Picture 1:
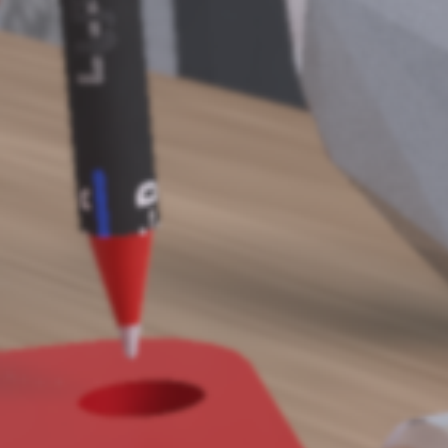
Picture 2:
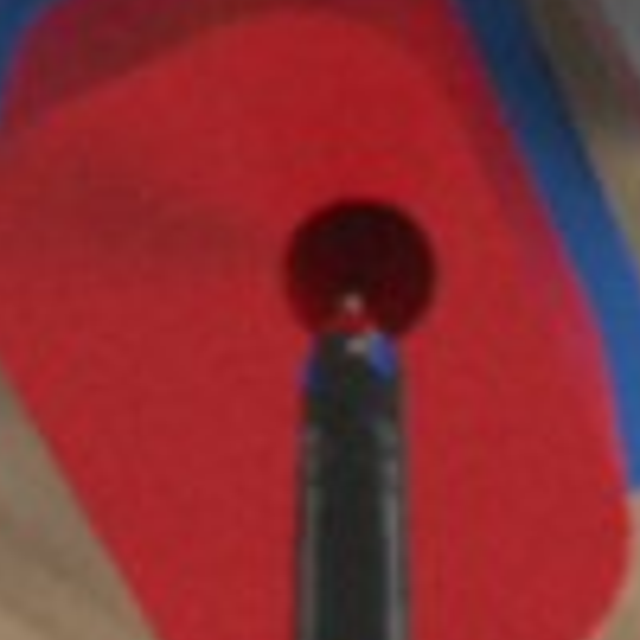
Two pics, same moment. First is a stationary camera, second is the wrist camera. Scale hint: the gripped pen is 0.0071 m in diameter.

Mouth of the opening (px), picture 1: (141, 398)
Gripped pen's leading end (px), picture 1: (130, 356)
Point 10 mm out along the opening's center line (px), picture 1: (133, 289)
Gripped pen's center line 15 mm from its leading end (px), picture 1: (116, 191)
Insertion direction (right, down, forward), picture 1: [0.08, 0.94, 0.32]
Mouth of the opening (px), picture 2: (358, 275)
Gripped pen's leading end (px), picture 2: (351, 302)
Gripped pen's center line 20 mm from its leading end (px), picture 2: (350, 427)
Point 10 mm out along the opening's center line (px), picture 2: (359, 329)
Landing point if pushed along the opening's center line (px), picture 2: (351, 281)
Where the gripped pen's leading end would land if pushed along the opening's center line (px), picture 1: (134, 399)
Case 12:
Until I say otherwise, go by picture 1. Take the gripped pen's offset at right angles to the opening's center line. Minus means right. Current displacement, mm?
0.7 mm
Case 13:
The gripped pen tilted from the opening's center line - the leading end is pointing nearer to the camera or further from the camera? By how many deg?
1° further
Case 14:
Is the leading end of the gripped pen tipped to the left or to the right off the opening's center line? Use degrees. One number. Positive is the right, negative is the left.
1
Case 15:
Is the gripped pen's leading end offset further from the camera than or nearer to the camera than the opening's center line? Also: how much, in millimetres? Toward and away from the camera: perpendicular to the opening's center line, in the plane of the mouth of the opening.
0.3 mm nearer
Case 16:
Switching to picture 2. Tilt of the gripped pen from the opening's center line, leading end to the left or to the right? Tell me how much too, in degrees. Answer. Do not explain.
0°
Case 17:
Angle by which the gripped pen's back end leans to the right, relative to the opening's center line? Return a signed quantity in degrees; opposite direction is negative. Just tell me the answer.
0
